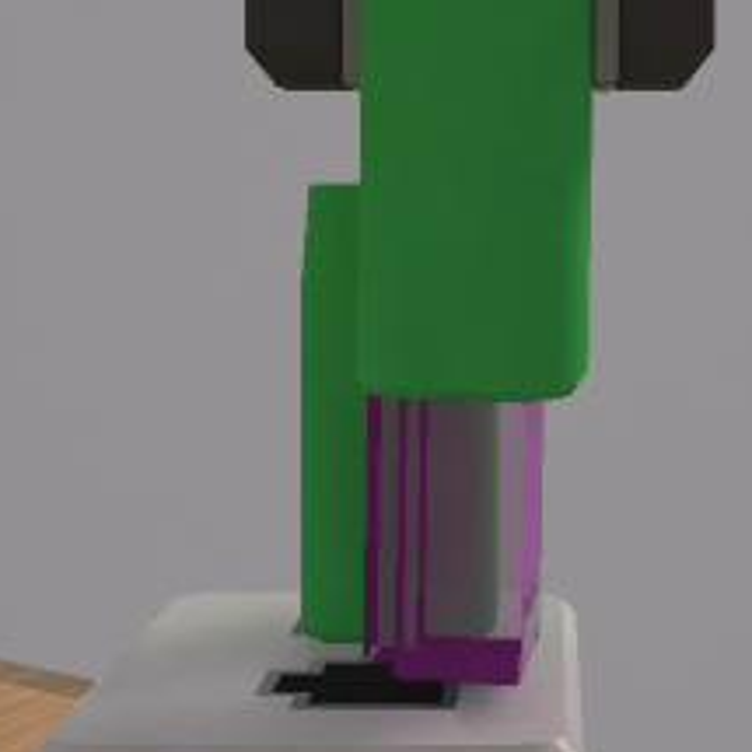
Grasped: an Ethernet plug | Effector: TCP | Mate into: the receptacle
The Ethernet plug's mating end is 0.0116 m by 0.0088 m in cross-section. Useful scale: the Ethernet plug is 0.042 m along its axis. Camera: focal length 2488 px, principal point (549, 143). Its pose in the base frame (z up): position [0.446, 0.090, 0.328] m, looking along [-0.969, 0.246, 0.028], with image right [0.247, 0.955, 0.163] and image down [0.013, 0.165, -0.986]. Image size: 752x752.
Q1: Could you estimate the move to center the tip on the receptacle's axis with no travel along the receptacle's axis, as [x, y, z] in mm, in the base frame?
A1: [-1.1, -4.6, -0.8]
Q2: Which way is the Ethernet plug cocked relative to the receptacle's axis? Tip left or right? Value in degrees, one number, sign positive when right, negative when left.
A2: -1
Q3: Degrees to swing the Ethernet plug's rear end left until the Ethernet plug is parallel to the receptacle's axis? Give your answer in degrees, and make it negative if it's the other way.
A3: 1
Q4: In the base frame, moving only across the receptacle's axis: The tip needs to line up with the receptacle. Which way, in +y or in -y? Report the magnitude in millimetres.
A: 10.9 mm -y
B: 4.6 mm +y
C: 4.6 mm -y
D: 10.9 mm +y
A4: C
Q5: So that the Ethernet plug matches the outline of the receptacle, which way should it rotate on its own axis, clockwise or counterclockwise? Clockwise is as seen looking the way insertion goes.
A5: counterclockwise
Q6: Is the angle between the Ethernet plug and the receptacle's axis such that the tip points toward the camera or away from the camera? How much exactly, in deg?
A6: 2 degrees away
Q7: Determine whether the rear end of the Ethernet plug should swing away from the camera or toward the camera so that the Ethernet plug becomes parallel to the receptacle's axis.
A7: away
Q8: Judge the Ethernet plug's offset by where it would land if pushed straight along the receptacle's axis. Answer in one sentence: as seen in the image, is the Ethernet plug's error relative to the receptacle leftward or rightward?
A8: Its error is rightward.
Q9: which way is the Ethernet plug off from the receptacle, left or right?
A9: right
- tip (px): (469, 659)
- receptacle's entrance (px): (381, 683)
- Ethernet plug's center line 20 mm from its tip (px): (476, 293)
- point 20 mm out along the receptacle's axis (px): (381, 315)
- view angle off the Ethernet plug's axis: 77 degrees
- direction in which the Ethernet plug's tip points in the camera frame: [-0.02, 1.00, 0.02]
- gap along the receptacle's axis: 1.3 mm
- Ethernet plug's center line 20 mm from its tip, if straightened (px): (470, 292)
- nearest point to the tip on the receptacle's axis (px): (381, 660)
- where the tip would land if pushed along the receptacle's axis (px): (469, 683)
